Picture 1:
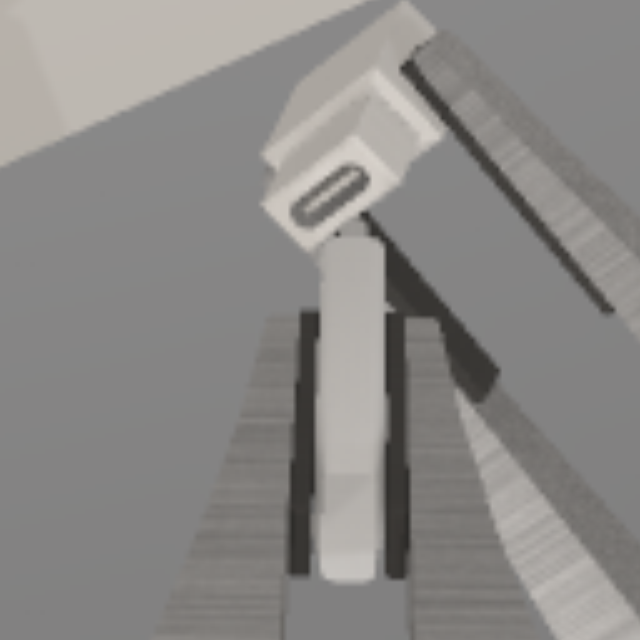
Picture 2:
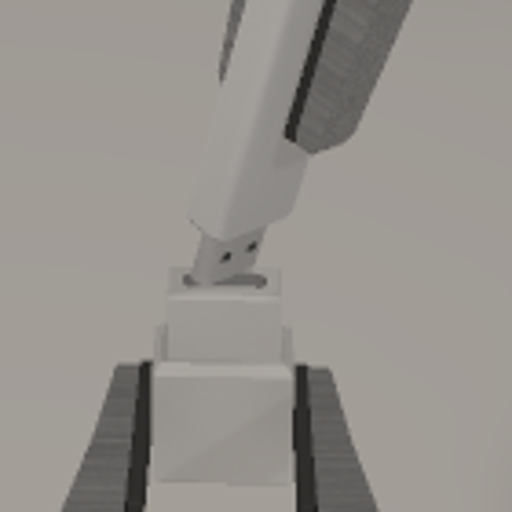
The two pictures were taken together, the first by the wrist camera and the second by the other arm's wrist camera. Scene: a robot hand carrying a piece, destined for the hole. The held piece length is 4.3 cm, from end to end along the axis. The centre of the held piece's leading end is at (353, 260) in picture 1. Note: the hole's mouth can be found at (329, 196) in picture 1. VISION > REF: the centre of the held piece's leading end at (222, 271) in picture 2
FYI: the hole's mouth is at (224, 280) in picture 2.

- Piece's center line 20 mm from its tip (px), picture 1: (351, 372)
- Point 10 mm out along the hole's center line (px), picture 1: (303, 256)
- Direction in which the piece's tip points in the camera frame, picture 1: [0.02, -0.34, 0.94]
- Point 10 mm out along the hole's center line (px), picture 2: (226, 198)
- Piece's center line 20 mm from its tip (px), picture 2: (271, 107)
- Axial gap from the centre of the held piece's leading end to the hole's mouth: 4.2 mm
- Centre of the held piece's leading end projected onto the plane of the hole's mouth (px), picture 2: (222, 306)
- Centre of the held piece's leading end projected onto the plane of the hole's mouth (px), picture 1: (363, 234)
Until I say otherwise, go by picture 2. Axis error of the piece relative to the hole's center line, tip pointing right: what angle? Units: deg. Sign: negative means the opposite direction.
-13
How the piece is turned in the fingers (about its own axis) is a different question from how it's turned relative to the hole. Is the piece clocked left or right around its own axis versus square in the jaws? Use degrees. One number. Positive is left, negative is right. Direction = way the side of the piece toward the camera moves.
0
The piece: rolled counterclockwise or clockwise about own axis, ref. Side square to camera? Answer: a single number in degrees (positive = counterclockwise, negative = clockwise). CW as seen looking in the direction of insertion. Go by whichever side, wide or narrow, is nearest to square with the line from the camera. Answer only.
-36
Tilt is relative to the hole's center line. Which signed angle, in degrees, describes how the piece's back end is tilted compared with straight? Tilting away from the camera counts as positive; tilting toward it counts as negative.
-4°
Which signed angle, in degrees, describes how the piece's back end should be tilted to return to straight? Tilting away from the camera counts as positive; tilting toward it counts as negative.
+4°
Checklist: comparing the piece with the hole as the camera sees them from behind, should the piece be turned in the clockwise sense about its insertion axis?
Yes
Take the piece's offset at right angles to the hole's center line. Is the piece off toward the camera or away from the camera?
toward the camera
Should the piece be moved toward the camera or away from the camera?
away from the camera
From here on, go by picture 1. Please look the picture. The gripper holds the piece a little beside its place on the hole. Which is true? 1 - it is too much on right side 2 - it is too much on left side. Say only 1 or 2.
1
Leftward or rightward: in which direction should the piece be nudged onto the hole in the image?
Leftward
